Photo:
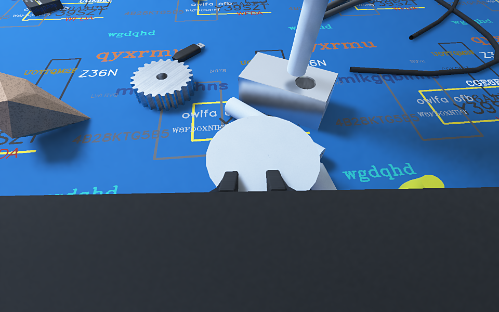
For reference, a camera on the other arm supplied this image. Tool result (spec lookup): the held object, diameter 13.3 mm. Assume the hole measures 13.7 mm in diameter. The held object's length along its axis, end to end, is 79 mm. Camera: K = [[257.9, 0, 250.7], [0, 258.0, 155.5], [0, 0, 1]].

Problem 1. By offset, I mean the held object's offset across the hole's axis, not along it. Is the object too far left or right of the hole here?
left
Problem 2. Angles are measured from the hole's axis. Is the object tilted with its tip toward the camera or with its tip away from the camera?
It's tilted 2° with its tip away from the camera.
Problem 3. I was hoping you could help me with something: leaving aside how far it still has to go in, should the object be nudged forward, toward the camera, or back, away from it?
forward
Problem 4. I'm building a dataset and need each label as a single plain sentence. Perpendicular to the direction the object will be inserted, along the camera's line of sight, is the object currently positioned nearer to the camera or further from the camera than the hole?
It is positioned further from the camera.
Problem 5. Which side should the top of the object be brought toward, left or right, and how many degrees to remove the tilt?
Left, 5°
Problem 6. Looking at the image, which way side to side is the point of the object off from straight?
Left
